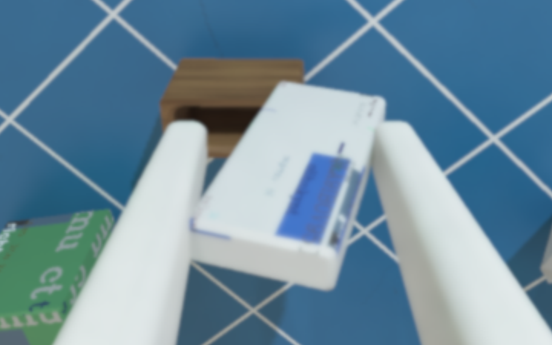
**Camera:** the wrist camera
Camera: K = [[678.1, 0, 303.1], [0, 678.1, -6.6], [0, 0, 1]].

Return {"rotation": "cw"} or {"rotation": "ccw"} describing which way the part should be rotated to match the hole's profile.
{"rotation": "ccw"}
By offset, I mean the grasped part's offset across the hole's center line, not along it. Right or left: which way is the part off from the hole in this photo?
It's off to the right.
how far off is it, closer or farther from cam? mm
closer, 13.4 mm
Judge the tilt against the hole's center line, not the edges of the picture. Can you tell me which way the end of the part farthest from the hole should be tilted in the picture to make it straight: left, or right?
Right
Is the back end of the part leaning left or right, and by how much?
Left, 11°
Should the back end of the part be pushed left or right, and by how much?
Right, 11°
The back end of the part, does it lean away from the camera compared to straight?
No
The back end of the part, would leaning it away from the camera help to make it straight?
Yes
